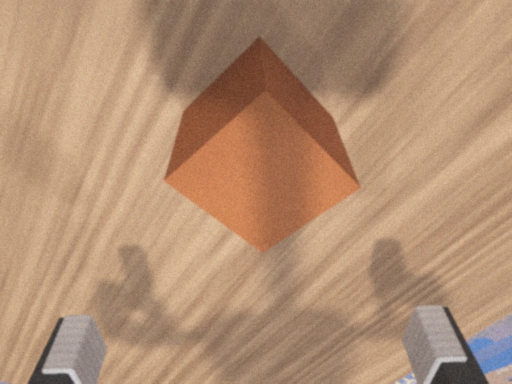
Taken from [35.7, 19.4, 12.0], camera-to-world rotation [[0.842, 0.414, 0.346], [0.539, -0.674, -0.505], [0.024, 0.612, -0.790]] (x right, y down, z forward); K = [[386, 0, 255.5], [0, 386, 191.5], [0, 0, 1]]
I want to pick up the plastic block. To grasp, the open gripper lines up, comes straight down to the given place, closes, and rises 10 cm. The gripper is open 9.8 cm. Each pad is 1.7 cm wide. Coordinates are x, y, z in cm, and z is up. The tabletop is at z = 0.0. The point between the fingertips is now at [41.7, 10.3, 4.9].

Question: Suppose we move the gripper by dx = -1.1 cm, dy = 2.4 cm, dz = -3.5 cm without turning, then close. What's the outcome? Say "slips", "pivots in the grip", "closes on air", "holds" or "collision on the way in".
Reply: slips

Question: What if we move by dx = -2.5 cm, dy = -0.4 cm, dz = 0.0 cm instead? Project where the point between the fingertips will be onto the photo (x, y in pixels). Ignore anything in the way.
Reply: [178, 309]
